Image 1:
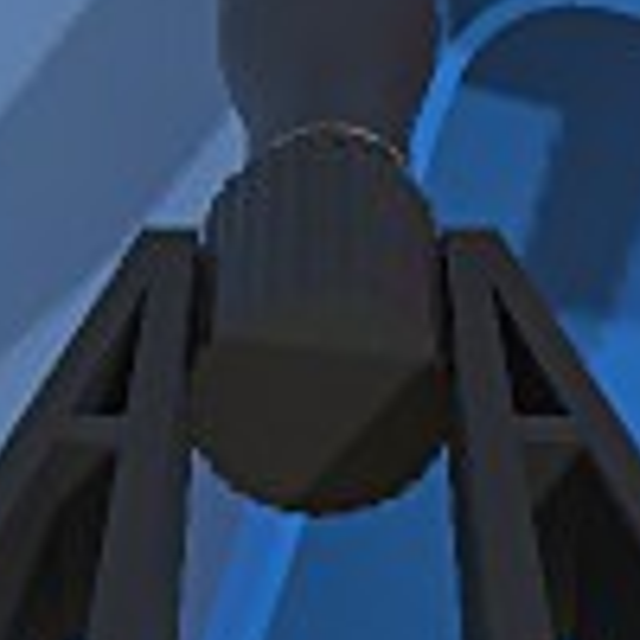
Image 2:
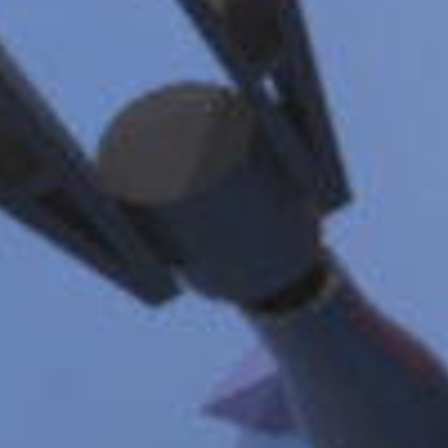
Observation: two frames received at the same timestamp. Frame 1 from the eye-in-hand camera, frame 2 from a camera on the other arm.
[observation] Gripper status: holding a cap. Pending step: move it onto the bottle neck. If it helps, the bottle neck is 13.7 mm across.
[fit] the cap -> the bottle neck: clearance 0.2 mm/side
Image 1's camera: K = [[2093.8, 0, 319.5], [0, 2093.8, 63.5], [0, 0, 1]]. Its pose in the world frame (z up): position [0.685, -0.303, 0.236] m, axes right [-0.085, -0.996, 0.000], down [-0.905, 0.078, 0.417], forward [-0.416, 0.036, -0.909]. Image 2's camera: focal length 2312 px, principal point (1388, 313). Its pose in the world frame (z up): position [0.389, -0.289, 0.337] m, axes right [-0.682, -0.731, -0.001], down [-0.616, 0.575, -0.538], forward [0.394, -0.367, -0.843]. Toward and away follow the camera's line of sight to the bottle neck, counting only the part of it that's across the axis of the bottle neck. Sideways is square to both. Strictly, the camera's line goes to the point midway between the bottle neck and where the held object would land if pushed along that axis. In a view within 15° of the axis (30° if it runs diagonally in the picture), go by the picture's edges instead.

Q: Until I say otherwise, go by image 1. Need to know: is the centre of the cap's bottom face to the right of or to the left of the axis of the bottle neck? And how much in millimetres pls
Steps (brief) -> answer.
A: Leading end at (320, 246), bottle neck at (330, 202)
Gap along the axis ≈ 7.9 mm
Pushed straight on, it lands at (320, 196)
Its miss has a component of 9.8 px to the left
Scale that way ≈ 12.57 px/mm
Offset = 9.8 / 12.57 = 0.8 mm
Final answer: Left, 0.8 mm
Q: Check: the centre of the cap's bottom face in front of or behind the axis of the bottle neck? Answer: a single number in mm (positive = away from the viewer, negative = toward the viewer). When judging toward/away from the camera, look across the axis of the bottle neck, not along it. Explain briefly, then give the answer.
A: Image 1: leading end at (320, 246), bottle neck at (330, 202)
Image 2: leading end at (250, 243), bottle neck at (283, 277)
Let g be the gap along the axis, d the offset away from image 1's camera, and s the offset to the right in image 1
s ≈ -0.8 mm
In image 1 it looks 3.3 mm out along the axis: 0.48 g + 0.88 d = 3.3
In image 2 it looks 5.6 mm out along the axis: 0.66 g - 0.75 d - 0.03 s = 5.6
Solving: g = 7.8 mm, d = -0.5 mm
Final answer: -0.5
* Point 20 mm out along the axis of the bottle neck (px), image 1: (331, 337)
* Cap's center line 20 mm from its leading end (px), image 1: (320, 393)
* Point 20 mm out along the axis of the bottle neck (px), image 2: (217, 186)
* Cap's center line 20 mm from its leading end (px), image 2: (180, 148)
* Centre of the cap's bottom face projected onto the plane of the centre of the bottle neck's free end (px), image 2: (276, 277)
